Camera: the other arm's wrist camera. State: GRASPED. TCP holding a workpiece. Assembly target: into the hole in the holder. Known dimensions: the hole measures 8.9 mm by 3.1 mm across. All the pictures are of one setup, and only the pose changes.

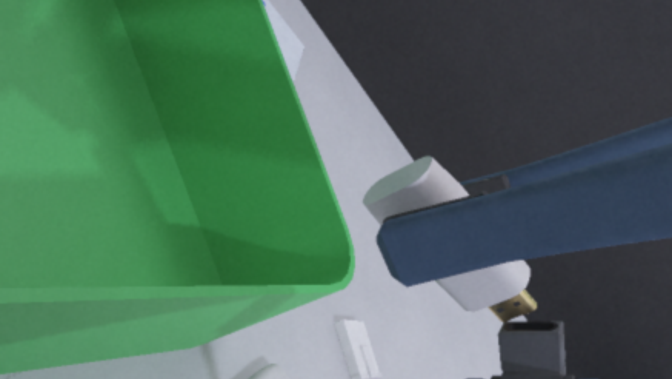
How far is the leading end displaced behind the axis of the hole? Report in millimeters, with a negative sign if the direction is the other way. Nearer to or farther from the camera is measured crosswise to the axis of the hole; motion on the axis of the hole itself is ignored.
2.3
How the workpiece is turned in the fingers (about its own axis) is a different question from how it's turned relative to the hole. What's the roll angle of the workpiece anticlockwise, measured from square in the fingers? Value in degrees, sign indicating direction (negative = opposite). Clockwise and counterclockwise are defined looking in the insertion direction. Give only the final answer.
-9
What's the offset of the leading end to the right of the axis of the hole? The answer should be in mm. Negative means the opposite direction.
-2.0
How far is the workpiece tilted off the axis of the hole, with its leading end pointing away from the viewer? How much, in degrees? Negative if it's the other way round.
19
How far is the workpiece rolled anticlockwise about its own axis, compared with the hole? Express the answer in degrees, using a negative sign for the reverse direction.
-3

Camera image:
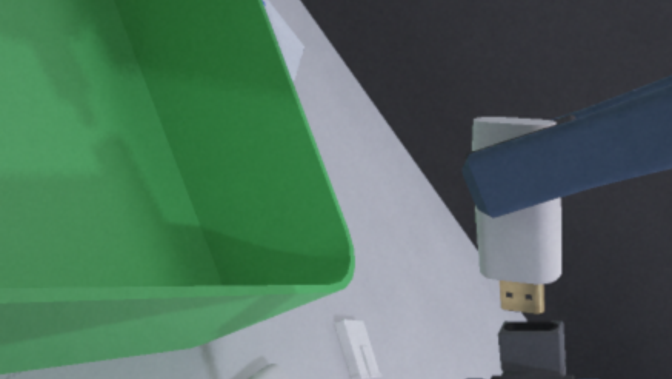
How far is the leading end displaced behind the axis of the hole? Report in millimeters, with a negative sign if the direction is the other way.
-1.0
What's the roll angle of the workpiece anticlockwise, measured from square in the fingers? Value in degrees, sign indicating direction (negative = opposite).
-11
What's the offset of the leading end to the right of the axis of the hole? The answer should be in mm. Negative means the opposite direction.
-1.4
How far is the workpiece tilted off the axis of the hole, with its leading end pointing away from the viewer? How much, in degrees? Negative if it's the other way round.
1
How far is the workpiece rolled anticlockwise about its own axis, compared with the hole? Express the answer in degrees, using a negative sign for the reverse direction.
-11

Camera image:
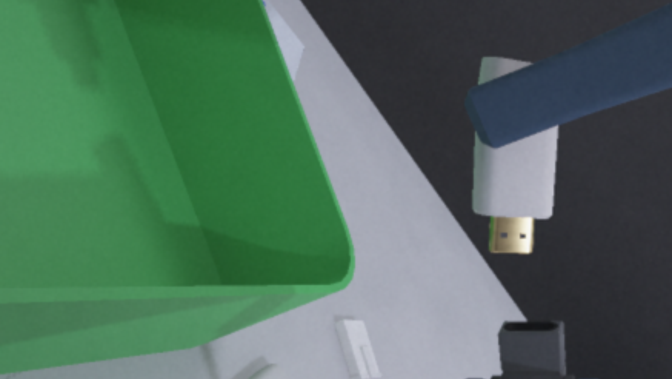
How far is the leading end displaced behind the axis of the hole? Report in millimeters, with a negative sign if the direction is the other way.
6.8
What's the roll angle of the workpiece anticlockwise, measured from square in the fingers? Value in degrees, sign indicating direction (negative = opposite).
27
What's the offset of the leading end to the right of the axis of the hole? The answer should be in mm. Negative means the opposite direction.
-2.7
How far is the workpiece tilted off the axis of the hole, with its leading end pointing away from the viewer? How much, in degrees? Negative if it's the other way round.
-8
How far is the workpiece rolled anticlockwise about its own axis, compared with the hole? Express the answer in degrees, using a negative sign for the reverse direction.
27
